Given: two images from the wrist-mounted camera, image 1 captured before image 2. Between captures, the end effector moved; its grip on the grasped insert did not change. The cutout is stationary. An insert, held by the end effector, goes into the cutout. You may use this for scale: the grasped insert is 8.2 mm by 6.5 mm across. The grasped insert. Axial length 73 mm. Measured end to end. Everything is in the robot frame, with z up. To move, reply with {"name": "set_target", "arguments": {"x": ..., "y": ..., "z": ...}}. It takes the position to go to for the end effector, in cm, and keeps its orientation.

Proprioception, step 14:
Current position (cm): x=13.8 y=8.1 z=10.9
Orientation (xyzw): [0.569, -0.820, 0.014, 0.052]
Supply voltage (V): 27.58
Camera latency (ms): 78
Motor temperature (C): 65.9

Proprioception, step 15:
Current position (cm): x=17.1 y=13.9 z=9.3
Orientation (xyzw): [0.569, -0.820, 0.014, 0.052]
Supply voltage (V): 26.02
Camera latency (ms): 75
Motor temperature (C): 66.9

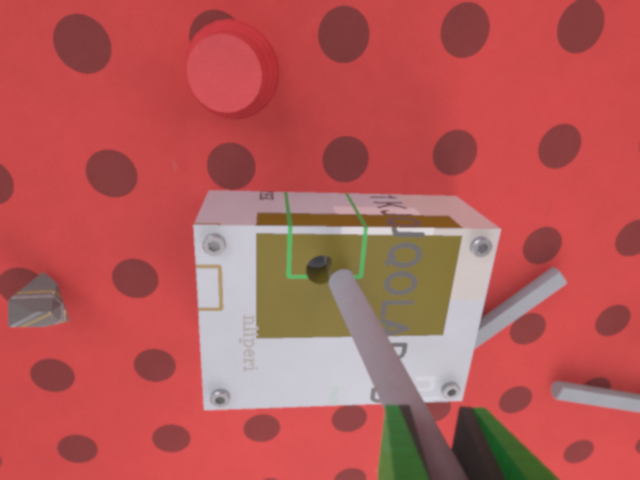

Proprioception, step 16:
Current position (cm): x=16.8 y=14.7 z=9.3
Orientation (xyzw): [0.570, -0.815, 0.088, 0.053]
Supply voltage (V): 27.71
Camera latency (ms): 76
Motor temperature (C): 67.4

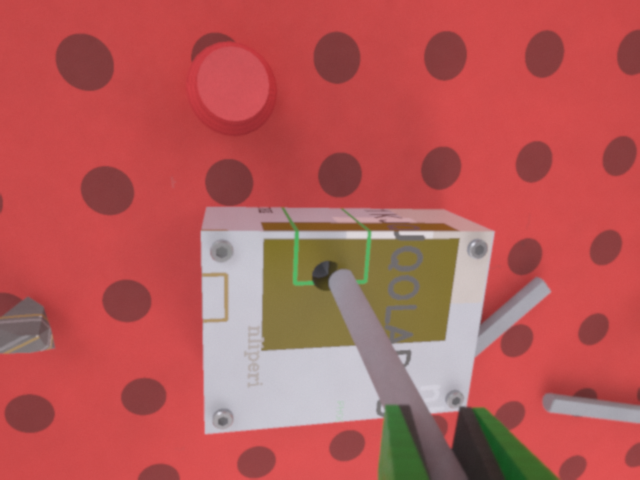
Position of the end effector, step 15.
x=17.1 y=13.9 z=9.3
